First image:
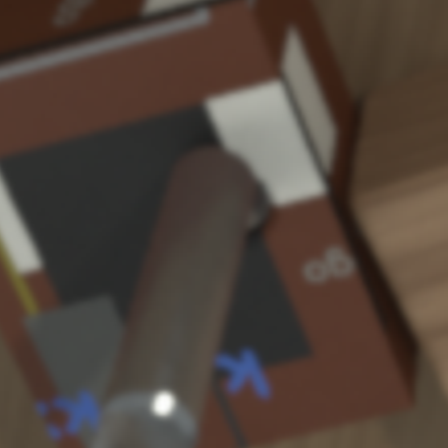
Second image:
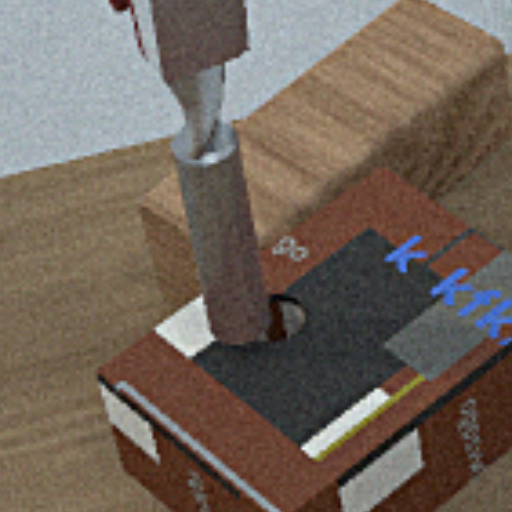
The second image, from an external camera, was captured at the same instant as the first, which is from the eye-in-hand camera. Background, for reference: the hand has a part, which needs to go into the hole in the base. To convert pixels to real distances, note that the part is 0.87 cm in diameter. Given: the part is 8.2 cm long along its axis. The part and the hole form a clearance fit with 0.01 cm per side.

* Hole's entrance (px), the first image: (227, 210)
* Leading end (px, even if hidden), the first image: (215, 177)
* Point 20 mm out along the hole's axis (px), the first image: (197, 340)
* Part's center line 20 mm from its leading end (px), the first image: (180, 307)
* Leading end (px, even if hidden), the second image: (240, 325)
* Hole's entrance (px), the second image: (273, 314)
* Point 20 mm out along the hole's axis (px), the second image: (253, 214)
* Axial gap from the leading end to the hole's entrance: 1.3 mm
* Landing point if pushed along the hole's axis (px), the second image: (242, 331)
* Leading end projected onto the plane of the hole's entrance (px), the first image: (217, 169)

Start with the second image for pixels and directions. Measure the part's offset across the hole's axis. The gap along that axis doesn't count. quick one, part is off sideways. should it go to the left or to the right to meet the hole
to the right

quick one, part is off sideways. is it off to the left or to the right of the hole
to the left

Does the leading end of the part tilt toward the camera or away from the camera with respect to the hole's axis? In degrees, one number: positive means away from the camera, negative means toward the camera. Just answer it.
1

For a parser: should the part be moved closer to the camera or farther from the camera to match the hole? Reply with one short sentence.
It should be moved farther from the camera.
